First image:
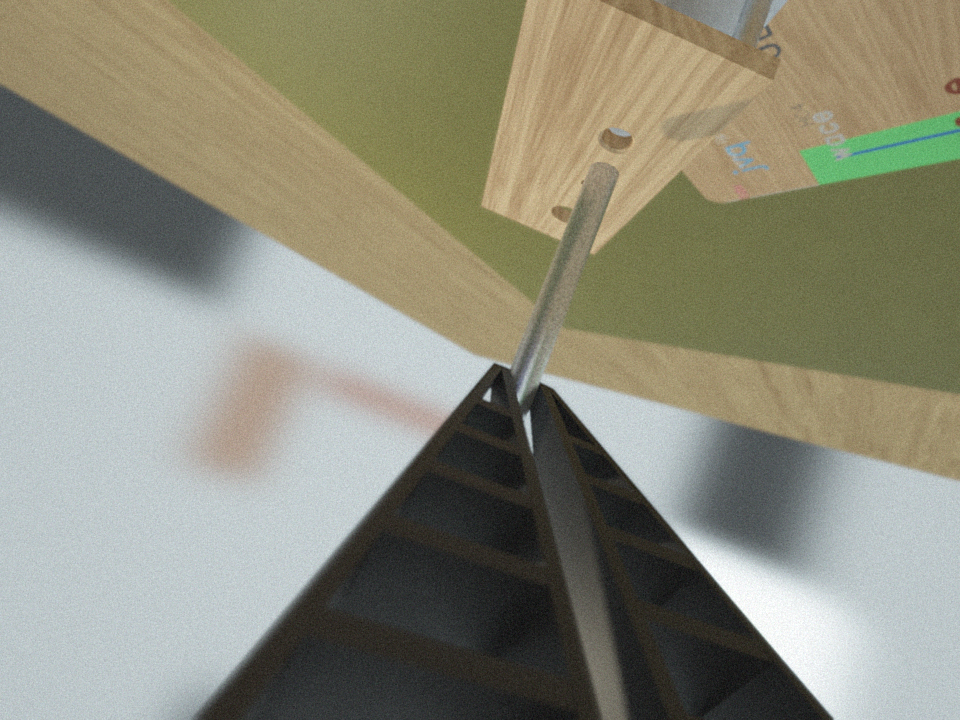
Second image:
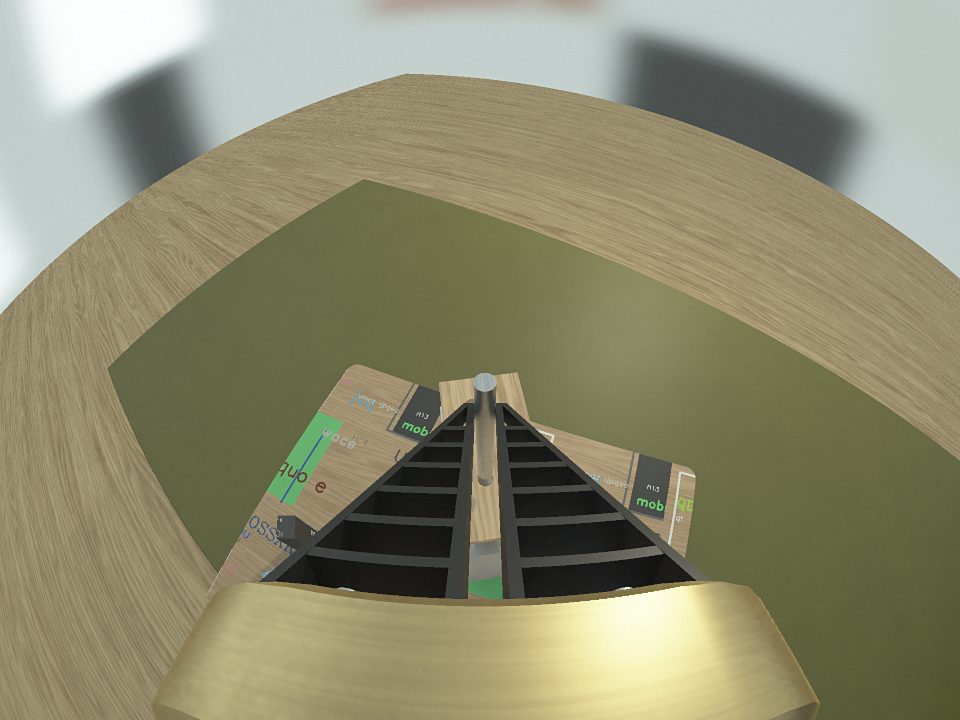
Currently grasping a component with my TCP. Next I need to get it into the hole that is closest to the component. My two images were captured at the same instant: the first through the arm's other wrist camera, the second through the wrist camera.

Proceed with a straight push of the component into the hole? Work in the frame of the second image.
Yes. It's lined up and straight, so slide it straight in.
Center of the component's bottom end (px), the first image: [604, 172]
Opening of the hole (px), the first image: [616, 141]
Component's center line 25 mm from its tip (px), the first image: [568, 262]
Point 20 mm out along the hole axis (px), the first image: [588, 211]
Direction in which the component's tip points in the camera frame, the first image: [0.37, -0.92, 0.13]
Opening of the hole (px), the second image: [485, 478]
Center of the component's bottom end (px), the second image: [485, 472]
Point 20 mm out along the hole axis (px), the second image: [485, 463]
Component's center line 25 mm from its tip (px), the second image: [485, 450]
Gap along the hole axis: 8.9 mm
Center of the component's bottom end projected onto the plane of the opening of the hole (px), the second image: [485, 478]
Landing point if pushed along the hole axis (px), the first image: [616, 141]
